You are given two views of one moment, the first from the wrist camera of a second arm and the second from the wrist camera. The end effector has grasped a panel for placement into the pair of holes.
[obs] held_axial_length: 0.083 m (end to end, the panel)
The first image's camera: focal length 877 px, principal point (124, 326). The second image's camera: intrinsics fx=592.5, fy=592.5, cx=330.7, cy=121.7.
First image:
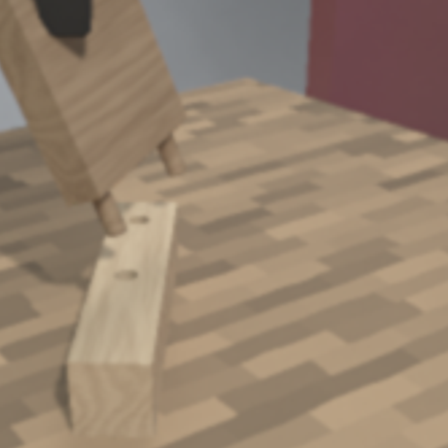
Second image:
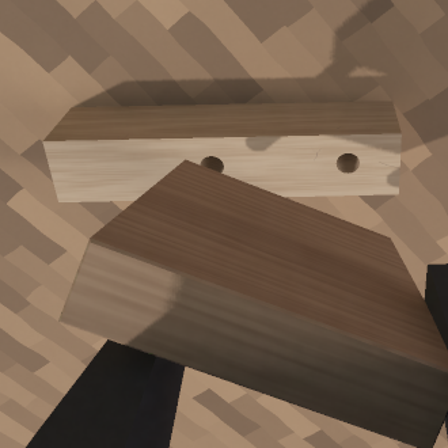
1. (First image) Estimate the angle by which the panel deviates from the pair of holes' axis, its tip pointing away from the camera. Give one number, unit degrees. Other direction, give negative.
-5

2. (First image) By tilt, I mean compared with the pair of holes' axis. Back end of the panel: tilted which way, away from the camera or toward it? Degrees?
Away from the camera, 5°

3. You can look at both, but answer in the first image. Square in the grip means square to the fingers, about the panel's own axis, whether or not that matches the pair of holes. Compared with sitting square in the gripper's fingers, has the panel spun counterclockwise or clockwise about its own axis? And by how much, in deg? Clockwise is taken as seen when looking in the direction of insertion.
Clockwise, 23 degrees

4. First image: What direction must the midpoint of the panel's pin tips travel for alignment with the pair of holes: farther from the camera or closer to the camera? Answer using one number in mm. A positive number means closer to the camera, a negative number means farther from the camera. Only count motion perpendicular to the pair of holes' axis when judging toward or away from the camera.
+0.4

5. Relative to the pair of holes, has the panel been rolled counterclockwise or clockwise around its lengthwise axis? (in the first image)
Clockwise

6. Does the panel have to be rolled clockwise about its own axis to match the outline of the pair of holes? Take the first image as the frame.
No

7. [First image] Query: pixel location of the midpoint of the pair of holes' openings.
(133, 245)

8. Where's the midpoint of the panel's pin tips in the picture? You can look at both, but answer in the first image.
(149, 201)

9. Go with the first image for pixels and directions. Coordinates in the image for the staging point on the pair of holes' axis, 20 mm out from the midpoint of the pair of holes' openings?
(130, 185)

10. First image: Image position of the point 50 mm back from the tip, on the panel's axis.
(80, 44)

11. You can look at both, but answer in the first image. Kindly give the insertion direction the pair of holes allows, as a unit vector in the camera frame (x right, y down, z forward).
[0.05, 0.86, 0.50]

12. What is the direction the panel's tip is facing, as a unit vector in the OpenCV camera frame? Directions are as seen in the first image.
[0.40, 0.83, 0.39]

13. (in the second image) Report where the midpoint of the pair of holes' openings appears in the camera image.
(280, 164)

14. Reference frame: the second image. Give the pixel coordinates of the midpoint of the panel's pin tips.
(282, 208)

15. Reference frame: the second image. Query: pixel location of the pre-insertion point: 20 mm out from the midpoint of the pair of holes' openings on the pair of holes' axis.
(276, 203)

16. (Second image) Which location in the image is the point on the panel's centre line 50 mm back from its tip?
(275, 269)

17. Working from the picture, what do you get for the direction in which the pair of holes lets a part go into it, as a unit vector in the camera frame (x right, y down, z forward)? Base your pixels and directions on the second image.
[-0.02, -0.45, 0.89]

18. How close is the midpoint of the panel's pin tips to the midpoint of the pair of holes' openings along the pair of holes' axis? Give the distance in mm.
14.4 mm

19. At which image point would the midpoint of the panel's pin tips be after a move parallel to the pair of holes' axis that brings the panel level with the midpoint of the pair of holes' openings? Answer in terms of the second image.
(284, 180)

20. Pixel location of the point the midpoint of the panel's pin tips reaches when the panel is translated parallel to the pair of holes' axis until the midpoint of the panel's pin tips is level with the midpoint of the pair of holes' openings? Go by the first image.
(151, 244)
